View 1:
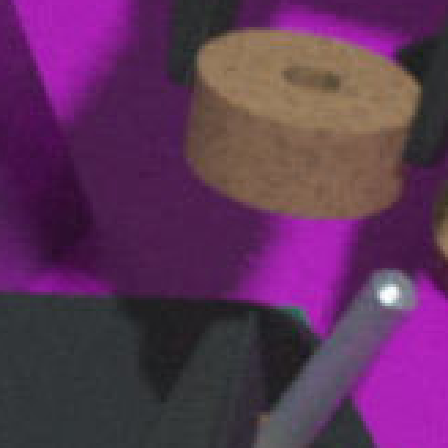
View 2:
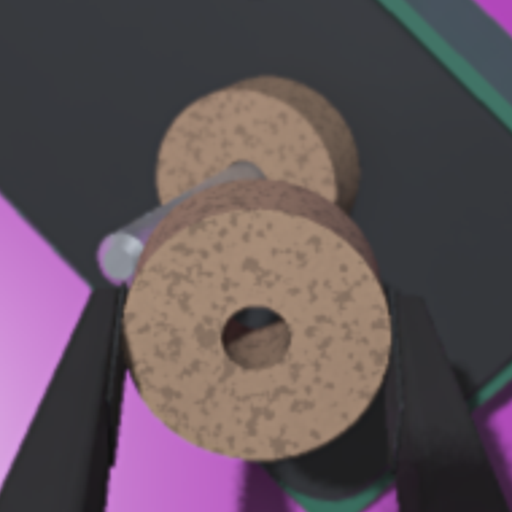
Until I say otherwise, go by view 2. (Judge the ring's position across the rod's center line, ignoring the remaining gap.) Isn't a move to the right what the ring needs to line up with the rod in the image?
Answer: No
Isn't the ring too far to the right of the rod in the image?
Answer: Yes
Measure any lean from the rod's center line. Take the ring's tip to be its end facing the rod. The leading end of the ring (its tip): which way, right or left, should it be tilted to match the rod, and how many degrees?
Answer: Right, 20°
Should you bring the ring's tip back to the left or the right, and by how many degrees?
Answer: The right, 20°
